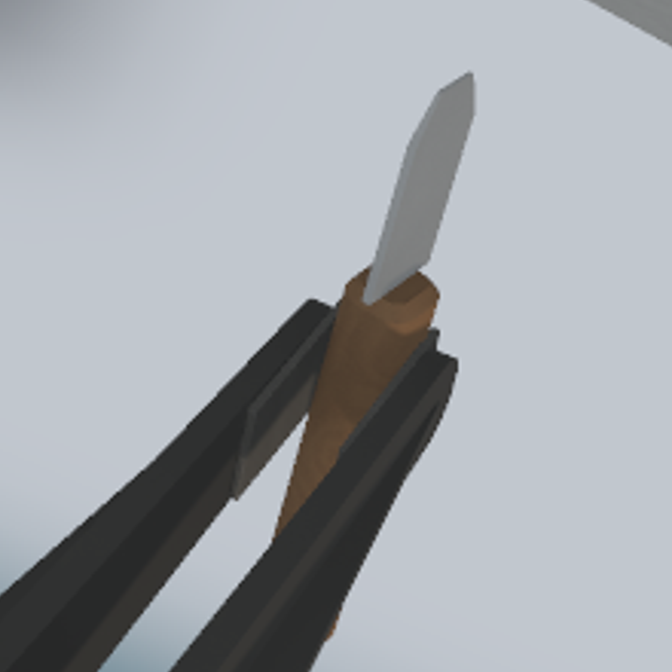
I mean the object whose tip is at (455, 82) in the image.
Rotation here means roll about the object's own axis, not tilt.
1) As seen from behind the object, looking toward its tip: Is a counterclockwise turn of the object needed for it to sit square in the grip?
No

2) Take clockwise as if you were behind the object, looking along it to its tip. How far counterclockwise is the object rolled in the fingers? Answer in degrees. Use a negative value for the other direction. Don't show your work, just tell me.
11

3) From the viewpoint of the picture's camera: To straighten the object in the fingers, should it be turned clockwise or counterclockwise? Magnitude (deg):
Counterclockwise, 11 deg
